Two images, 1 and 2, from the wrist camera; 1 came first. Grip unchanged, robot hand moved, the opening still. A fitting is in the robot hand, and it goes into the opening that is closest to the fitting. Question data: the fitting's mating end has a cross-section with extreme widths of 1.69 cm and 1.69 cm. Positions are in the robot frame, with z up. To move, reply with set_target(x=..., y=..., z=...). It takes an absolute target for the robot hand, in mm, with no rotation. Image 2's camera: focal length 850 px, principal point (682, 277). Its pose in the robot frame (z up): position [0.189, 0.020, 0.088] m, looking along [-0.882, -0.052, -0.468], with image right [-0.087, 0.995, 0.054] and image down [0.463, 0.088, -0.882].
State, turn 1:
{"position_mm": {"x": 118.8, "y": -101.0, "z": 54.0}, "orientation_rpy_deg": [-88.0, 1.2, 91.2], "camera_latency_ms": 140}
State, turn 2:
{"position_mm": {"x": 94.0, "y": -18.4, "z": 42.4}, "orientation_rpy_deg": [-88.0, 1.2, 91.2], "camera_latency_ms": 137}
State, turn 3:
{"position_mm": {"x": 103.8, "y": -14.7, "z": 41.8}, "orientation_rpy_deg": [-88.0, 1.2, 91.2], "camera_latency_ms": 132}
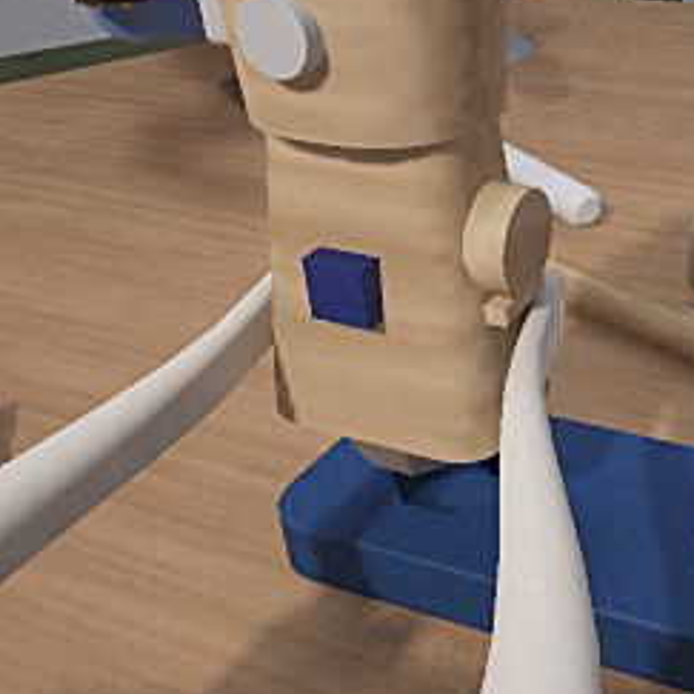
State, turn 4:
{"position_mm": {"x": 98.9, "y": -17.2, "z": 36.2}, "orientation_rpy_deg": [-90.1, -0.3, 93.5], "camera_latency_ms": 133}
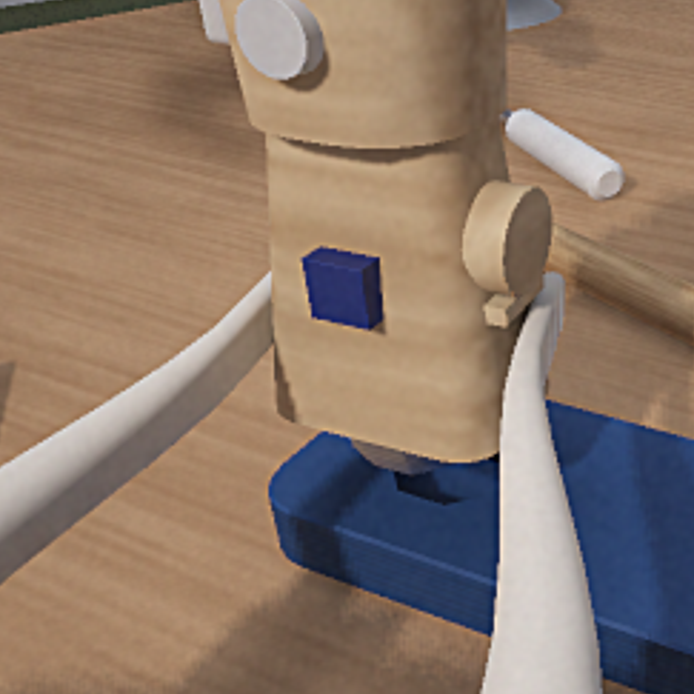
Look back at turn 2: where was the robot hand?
{"x": 94.0, "y": -18.4, "z": 42.4}

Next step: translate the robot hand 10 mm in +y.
set_target(x=98.9, y=-7.2, z=36.2)
